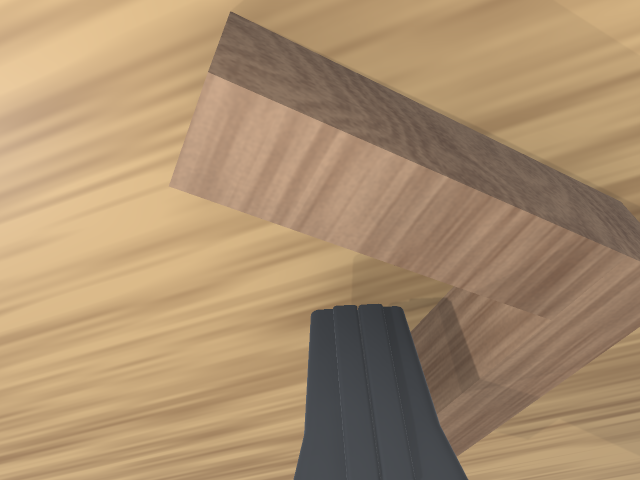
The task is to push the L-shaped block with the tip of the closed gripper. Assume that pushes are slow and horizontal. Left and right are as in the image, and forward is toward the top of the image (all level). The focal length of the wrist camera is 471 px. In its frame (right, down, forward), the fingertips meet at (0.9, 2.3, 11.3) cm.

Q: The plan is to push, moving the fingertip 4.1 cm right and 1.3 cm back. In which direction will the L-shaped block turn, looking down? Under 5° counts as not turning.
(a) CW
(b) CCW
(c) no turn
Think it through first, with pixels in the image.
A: The push goes from (356, 335) to (511, 361).
In the image, it goes mostly right.
The center of mass is at (453, 284).
The push's line passes below the center of mass.
Pushing right, below the center of mass, turns it counterclockwise.
Answer: b
